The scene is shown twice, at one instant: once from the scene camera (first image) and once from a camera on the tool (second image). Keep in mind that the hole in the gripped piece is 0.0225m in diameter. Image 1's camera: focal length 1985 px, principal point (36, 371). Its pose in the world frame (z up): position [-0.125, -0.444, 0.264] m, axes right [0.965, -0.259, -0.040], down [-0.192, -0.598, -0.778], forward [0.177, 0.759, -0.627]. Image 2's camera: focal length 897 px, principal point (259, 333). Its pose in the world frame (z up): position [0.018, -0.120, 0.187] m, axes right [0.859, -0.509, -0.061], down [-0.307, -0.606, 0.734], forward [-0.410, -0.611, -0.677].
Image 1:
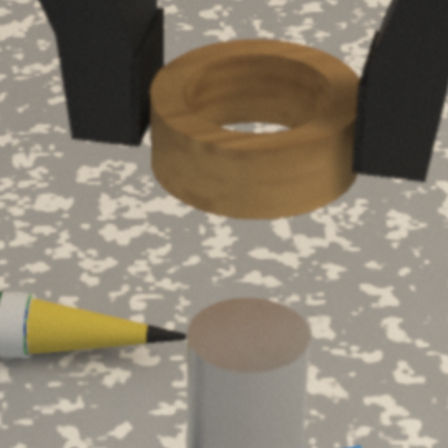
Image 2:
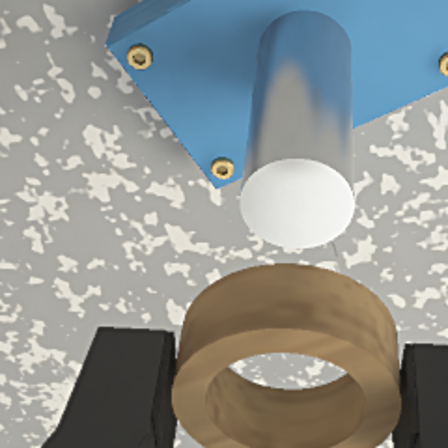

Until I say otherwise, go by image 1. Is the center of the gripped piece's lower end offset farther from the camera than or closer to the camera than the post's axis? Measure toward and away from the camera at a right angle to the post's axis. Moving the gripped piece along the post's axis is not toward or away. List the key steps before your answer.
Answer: Image 1: leading end at (254, 162), post at (248, 334)
Image 2: leading end at (289, 340), post at (296, 205)
Let g be the gap along the axis, d the offset away from image 1's camera, and s the offset to the right in image 1
s ≈ 0.1 mm
In image 1 it looks 26.3 mm out along the axis: 0.79 g + 0.61 d = 26.3
In image 2 it looks 19.8 mm out along the axis: 0.63 g - 0.76 d - 0.14 s = 19.8
Solving: g = 32.6 mm, d = 0.9 mm
Final answer: Farther
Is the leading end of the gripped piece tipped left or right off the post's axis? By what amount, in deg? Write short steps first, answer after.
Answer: Leading end at (254, 162)
10 mm back along its center line: (256, 105)
If it were straight, that would be at (256, 105)
The difference has a component of 0.0 px left
At about 6.73 px/mm, that's 0.0 / 6.73 = 0.0 mm
Its back end leans asin(0.0 / 10) = 0° that way
Final answer: 0 degrees
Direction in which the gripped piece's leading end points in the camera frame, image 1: [0.04, 0.78, 0.63]
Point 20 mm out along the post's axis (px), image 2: (292, 286)
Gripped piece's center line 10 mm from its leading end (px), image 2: (286, 393)
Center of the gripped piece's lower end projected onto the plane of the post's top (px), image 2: (296, 201)
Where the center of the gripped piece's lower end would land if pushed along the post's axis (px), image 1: (249, 330)
